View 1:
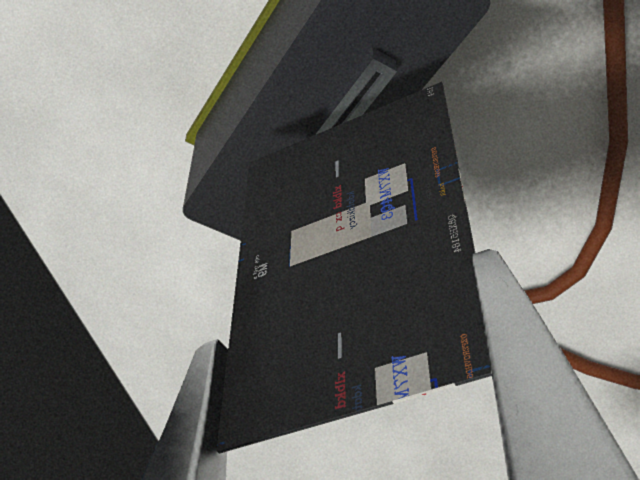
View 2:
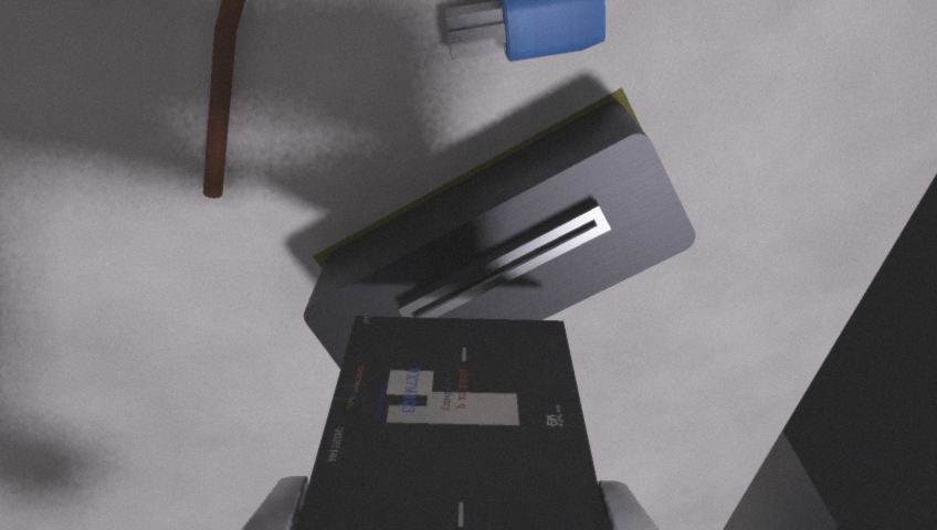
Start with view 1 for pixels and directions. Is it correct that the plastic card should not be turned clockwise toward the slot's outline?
Yes
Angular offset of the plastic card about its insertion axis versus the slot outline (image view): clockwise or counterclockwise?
clockwise
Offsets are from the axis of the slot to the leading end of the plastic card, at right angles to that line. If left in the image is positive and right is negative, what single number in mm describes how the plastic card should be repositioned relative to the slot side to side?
+5.3 mm
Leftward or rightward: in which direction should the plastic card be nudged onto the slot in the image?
Leftward
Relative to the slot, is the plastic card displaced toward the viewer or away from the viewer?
Toward the viewer
